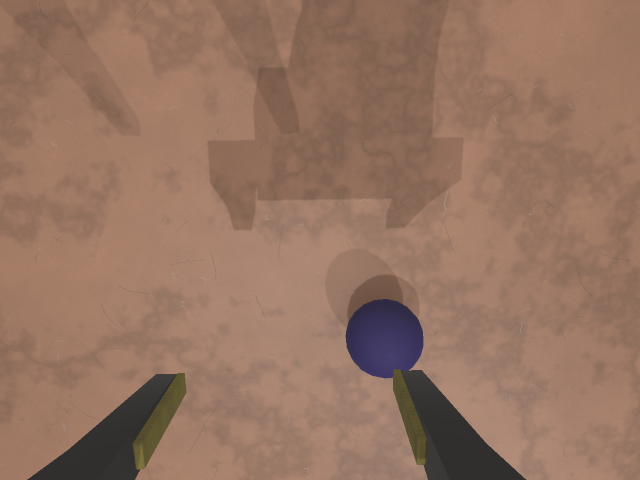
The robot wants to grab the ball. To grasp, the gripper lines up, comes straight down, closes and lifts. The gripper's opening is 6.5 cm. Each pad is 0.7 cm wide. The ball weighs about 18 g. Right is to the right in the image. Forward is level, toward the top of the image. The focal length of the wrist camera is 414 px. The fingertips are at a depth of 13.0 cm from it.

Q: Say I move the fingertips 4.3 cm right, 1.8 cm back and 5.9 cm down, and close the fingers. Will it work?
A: No

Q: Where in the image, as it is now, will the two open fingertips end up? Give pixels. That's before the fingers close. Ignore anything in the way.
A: (321, 347) and (461, 345)
